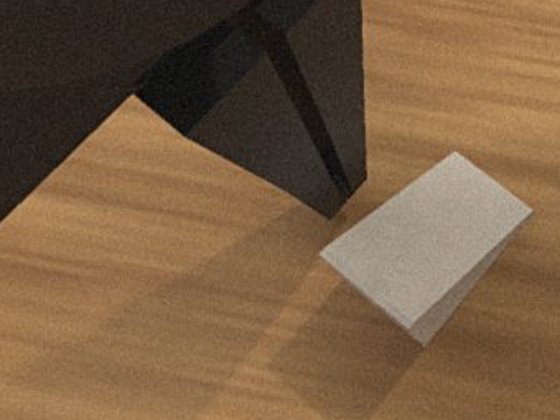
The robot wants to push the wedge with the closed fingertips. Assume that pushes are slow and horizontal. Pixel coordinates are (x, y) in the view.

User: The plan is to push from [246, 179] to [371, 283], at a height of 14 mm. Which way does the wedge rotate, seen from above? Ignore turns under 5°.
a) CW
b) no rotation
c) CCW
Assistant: c
